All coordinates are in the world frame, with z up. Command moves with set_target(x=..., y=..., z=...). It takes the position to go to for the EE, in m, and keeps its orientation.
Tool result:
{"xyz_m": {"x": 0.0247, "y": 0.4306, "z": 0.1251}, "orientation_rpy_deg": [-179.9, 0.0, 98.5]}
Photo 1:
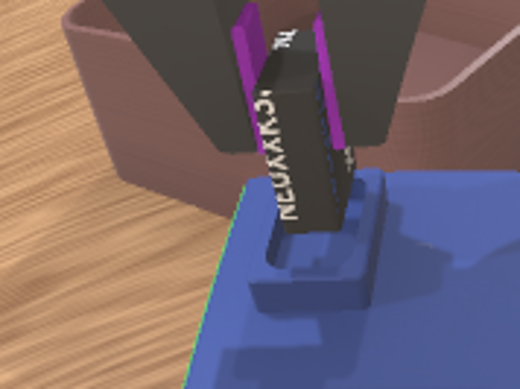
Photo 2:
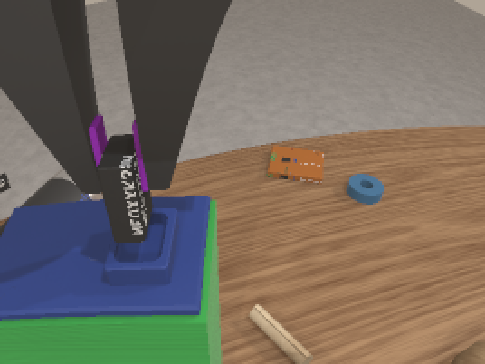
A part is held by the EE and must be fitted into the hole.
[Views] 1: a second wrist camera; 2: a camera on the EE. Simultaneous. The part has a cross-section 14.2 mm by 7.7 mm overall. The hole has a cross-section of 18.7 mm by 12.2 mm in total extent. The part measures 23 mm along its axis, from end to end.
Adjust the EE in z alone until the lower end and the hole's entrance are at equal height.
set_target(x=0.0247, y=0.4306, z=0.1210)

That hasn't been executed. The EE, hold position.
set_target(x=0.0247, y=0.4306, z=0.1251)
